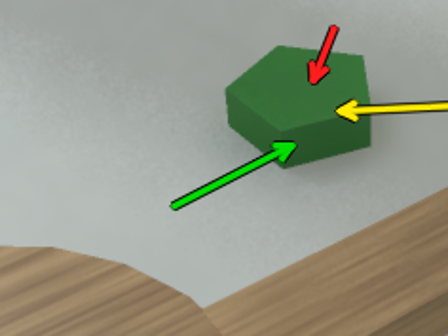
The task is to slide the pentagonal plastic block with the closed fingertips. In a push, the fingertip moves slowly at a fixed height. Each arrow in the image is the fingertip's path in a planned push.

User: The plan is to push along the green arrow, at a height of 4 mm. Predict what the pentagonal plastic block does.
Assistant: It slides, and turns counterclockwise by about 10° (seen from above).
